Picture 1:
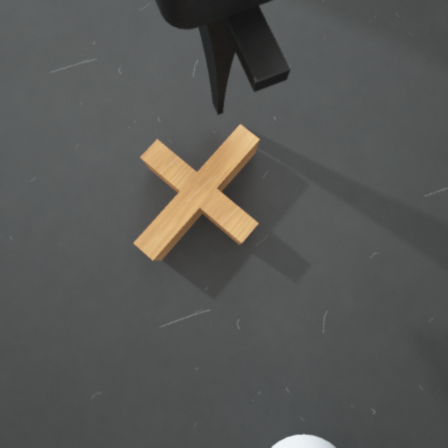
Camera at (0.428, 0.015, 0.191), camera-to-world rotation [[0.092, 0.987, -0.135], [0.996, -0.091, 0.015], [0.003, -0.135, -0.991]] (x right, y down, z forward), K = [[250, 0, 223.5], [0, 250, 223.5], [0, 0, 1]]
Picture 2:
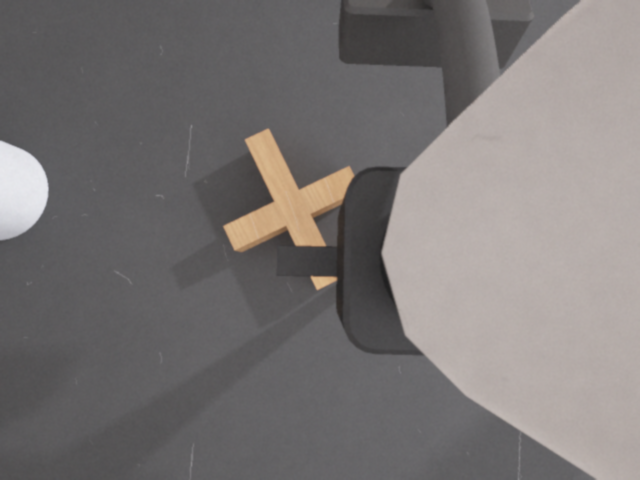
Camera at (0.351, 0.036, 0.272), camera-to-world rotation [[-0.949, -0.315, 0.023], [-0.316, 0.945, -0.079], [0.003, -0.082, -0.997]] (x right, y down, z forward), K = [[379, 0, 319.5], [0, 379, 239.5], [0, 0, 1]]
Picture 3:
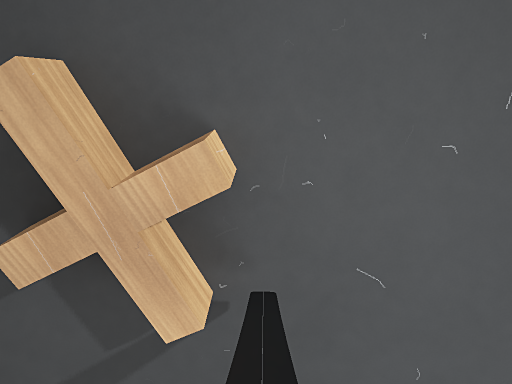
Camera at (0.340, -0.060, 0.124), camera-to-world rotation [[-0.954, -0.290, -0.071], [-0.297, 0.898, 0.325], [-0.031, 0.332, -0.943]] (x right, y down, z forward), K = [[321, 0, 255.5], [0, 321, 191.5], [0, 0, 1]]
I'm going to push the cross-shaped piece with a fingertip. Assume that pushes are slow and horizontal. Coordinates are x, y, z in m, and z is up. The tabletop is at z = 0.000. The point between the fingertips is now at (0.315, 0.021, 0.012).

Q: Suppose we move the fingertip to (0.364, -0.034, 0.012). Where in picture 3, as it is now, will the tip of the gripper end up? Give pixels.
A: (178, 132)

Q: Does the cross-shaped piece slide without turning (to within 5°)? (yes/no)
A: no

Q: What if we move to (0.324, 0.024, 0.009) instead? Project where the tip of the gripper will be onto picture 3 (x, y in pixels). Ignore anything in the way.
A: (241, 290)
